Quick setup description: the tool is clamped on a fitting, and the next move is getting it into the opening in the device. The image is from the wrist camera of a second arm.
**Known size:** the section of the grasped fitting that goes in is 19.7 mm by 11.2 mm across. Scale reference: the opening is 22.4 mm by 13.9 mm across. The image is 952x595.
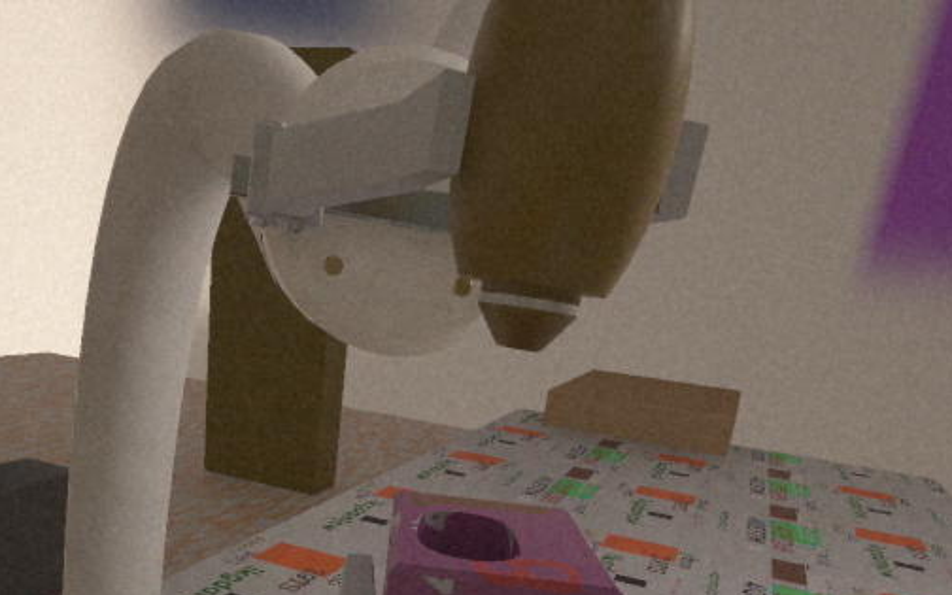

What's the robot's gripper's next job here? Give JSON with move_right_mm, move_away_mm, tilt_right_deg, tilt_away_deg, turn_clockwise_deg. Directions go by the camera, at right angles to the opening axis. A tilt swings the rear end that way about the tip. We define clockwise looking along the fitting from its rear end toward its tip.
{"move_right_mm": -2.9, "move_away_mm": -12.8, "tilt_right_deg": -3, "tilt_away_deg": -2, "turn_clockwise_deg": 11}
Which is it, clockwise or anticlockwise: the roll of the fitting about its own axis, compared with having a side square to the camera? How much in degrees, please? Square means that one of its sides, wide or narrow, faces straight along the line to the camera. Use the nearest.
anticlockwise, 19°
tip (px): (517, 348)
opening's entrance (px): (467, 534)
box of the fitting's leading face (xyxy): [496, 344, 539, 352]
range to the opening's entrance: 11.7 cm
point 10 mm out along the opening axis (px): (477, 464)
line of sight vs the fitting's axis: 88°
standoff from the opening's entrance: 24.9 mm
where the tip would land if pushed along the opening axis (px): (490, 513)
